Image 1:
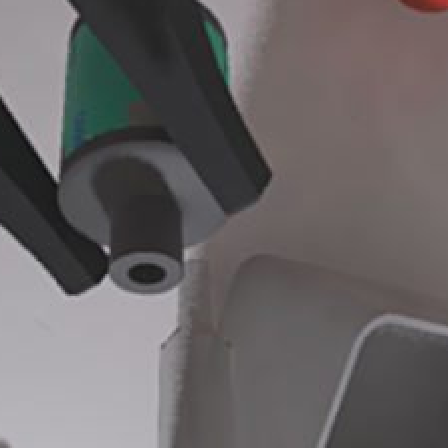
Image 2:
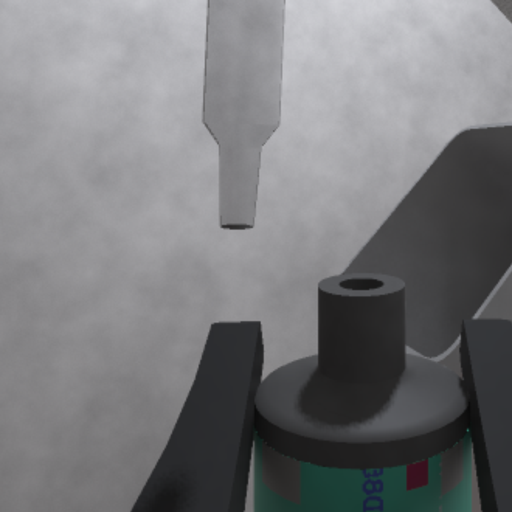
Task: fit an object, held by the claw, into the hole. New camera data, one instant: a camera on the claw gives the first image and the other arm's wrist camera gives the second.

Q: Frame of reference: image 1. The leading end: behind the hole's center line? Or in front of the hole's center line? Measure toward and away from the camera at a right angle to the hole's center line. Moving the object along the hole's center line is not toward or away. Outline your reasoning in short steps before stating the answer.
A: Image 1: leading end at [196, 266], hole at [146, 274]
Image 2: leading end at [236, 226], hole at [361, 283]
Let g be the gap along the axis, d the offset away from image 1's camera, and s the offset to the right in image 1
s ≈ 7.3 mm
In image 1 it looks -1.2 mm out along the axis: 0.83 g + 0.56 d - 0.02 s = -1.2
In image 2 it looks -15.6 mm across the axis (right is positive): 0.66 d - 0.75 s = -15.6
Solving: g = 9.1 mm, d = -15.3 mm
=> In front
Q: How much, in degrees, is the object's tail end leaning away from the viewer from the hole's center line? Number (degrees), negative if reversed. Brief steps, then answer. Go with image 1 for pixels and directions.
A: If it were straight, the object would be seen about 55° from end-on
It's seen about 58° from end-on
Its tail end leans 58 - 55 = 3° away from the viewer, so its leading end points toward the viewer
=> 3
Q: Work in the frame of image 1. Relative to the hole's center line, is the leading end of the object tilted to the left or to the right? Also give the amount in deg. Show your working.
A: Leading end at [196, 266]
20 mm back along its center line: [196, 400]
If it were straight, that would be at [199, 397]
The difference has a component of 2.9 px to the left
At about 7.88 px/mm, that's 2.9 / 7.88 = 0.4 mm
Its tail end leans asin(0.4 / 20) = 1° that way, so its leading end points to the right
=> 1 deg right
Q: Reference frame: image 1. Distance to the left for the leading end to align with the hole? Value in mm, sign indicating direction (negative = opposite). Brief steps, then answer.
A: Leading end at [196, 266], hole at [146, 274]
Gap along the axis ≈ 9.1 mm
Pushed straight in, it lands at [195, 213]
Its miss has a component of 49.2 px to the right
Scale that way ≈ 6.72 px/mm
Offset = 49.2 / 6.72 = 7.3 mm
=> 7.3
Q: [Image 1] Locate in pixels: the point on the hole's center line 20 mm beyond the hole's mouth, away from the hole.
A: [145, 388]
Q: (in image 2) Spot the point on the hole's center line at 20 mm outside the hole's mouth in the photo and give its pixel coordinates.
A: [360, 136]
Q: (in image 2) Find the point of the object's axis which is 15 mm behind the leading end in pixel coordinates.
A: [242, 107]
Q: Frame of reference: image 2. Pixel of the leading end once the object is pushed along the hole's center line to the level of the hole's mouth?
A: [237, 299]
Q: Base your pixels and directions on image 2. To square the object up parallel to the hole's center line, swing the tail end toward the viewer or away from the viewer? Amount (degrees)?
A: 1 deg toward
